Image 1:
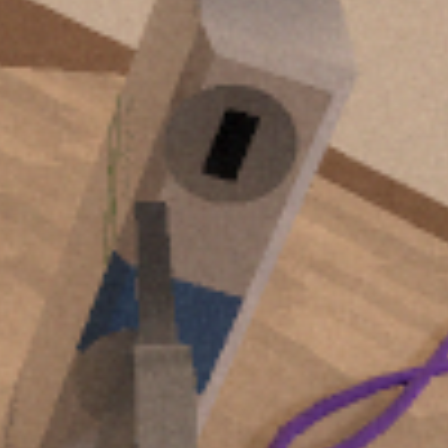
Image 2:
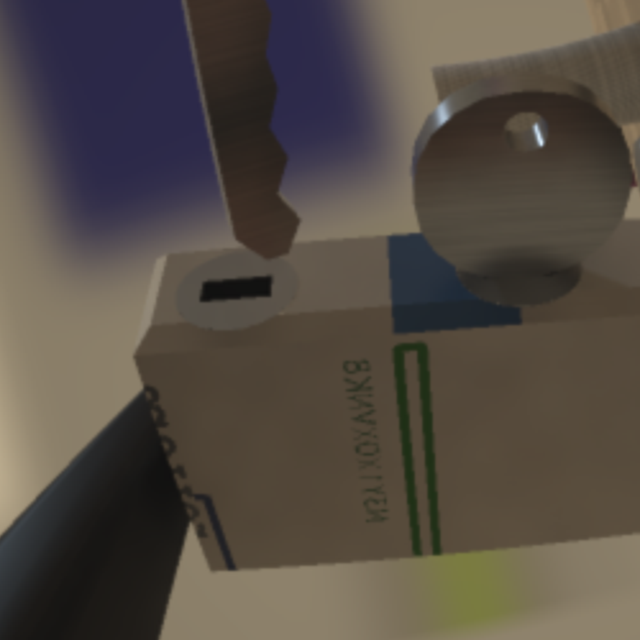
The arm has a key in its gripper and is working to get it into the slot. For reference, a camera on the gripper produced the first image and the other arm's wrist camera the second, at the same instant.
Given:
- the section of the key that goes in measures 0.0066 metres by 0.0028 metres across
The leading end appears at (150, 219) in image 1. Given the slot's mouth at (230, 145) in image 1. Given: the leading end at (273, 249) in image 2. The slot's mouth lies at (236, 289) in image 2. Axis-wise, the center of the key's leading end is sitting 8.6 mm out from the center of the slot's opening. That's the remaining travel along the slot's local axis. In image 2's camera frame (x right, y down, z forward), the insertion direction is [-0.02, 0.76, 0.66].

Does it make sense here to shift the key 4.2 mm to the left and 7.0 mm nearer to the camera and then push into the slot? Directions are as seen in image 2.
No. That move goes the wrong way. Twist the key 19.6 degrees clockwise, as seen from its tail end. Shift the key 4.2 mm to the left and 7.0 mm further from the camera. Then push it straight in.

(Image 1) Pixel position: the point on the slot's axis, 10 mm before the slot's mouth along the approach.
(235, 196)

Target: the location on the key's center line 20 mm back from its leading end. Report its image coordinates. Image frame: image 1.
(156, 336)

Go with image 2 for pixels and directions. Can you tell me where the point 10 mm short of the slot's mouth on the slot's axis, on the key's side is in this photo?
(219, 204)

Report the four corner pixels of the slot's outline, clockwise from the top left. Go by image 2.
(203, 281), (272, 275), (270, 296), (199, 302)

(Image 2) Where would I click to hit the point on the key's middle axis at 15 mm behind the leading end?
(244, 95)

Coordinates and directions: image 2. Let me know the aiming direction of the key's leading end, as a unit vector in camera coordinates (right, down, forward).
[0.02, 0.76, 0.65]

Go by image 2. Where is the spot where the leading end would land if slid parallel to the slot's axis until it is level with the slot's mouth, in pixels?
(286, 324)

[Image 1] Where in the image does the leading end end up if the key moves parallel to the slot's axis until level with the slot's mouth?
(150, 175)
